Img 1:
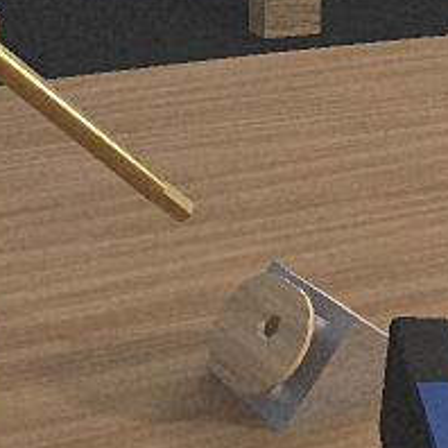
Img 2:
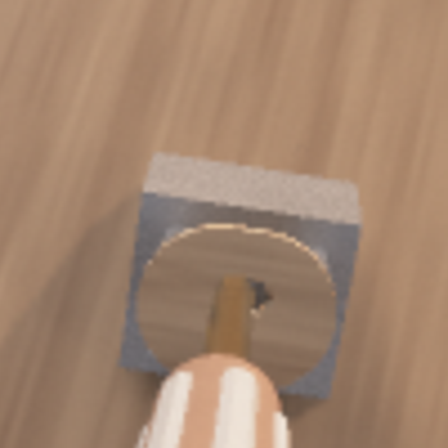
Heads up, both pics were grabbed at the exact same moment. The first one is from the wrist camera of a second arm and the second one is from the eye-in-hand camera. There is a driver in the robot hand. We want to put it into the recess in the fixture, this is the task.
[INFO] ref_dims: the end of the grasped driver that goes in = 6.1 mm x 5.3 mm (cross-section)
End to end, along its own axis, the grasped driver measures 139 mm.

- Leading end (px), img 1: (185, 213)
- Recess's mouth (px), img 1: (268, 325)
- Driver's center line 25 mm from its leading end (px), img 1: (110, 152)
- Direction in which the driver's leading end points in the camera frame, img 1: [0.65, 0.51, 0.56]
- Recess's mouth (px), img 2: (251, 297)
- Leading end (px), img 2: (235, 291)
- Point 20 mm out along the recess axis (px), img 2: (248, 337)
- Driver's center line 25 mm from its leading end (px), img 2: (229, 330)
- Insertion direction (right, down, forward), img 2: [0.05, -0.40, 0.91]
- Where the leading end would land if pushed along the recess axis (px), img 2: (241, 224)
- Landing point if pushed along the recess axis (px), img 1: (288, 276)
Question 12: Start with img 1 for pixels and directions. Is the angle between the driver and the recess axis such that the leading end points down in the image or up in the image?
Down
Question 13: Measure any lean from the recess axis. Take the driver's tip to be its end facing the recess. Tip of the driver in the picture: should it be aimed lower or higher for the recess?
higher
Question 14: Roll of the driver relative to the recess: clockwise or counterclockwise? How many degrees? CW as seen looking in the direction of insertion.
Unclear from this view: probably between 9.0° clockwise and 21.0° counterclockwise. I'd look again from closer, or from another side.
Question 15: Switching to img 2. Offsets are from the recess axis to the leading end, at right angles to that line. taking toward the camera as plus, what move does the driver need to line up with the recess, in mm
-12.7 mm
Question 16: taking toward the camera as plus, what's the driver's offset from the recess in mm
+12.7 mm
